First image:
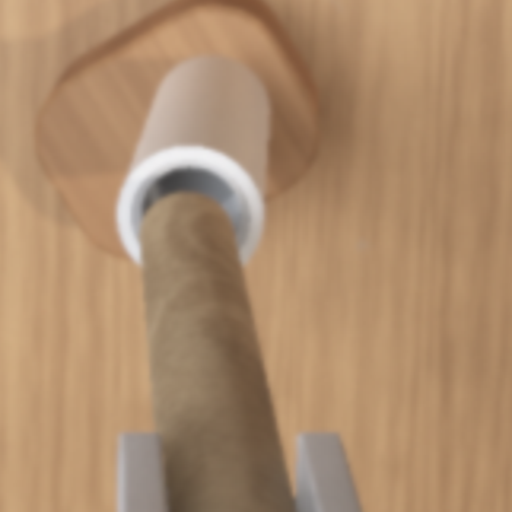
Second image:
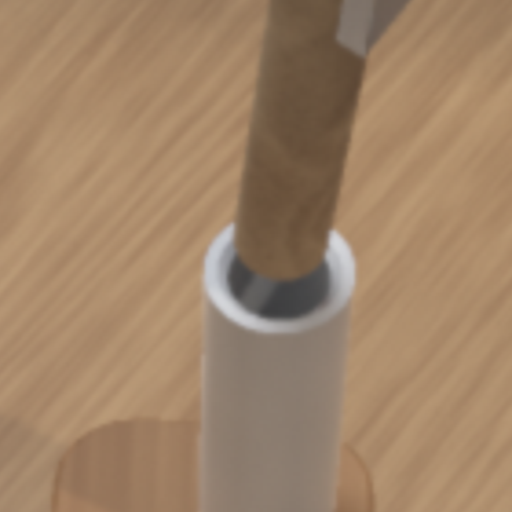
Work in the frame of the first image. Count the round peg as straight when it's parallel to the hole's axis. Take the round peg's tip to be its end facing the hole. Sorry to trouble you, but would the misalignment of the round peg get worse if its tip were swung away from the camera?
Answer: No
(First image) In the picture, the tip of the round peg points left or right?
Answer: left
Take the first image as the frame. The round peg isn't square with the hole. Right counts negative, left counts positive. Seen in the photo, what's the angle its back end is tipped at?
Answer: -8°
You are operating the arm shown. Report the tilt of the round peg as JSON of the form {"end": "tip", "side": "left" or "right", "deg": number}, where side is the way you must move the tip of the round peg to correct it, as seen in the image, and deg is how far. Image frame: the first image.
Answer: {"end": "tip", "side": "right", "deg": 8}
